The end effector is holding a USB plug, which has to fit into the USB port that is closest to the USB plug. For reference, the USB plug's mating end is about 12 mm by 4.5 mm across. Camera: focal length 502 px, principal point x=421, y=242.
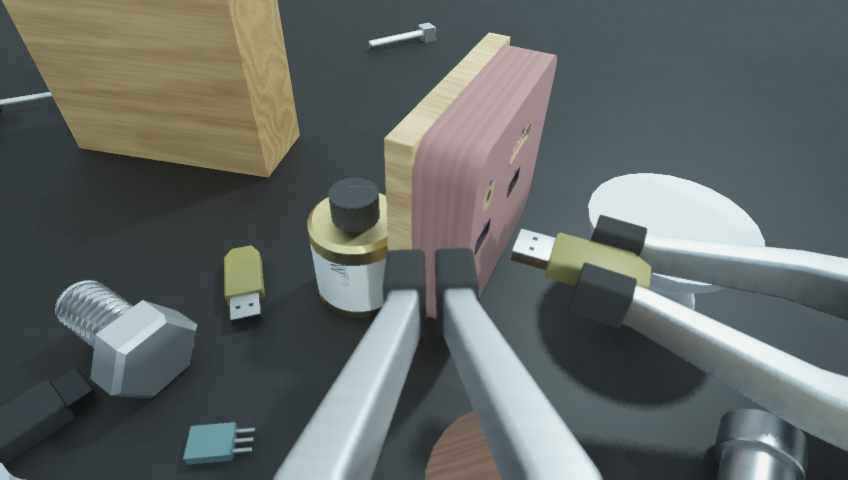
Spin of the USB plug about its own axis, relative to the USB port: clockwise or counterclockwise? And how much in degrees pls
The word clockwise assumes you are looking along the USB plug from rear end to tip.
clockwise, 2 deg

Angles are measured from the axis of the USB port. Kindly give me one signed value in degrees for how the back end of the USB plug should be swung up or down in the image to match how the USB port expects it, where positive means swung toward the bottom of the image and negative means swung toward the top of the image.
+2°

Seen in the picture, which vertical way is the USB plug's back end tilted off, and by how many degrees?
Up, 2°

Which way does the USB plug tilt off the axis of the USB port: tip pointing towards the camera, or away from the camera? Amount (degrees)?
towards, 2 deg

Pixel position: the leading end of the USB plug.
x=515, y=243

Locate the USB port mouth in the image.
x=482, y=236

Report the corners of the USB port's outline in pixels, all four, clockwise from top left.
x=489, y=220, x=488, y=230, x=475, y=252, x=476, y=242

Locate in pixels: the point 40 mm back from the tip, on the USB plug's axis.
x=640, y=279

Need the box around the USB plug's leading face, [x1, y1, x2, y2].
[509, 228, 520, 260]

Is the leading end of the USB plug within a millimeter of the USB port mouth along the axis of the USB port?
no

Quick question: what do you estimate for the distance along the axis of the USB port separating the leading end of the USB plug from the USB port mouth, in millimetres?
11.0 mm

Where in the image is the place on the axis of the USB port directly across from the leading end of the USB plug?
x=514, y=246

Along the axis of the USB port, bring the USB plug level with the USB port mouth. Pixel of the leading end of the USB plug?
x=484, y=233
